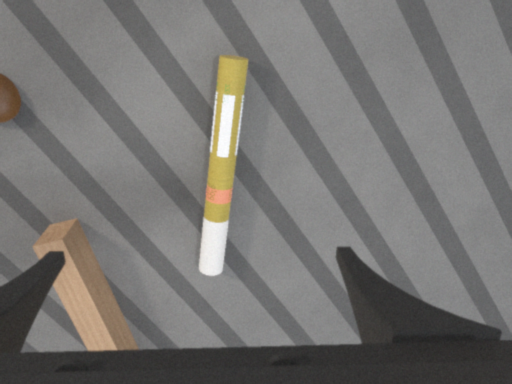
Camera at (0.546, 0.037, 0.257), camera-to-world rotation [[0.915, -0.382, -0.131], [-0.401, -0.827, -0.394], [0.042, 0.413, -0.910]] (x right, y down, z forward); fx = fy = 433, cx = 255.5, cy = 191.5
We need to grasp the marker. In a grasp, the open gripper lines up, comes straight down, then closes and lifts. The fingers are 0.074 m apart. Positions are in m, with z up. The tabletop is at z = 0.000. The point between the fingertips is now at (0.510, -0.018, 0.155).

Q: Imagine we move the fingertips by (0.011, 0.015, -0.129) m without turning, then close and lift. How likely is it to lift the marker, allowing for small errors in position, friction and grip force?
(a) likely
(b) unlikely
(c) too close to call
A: b

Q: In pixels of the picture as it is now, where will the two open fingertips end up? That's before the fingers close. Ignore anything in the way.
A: (155, 92) and (296, 92)

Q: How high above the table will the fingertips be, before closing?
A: 0.027 m

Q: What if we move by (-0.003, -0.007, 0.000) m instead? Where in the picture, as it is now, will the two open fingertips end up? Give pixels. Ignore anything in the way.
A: (69, 279) and (333, 274)

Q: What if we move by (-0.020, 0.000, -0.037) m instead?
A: (55, 219) and (263, 216)

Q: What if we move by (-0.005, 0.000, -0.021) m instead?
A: (74, 225) and (306, 222)

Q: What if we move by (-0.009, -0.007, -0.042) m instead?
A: (95, 216) and (295, 213)

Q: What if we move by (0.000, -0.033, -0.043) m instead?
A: (152, 261) and (340, 258)

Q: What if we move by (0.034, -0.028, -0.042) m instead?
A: (226, 220) and (421, 217)

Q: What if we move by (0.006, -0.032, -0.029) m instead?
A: (160, 275) and (364, 271)
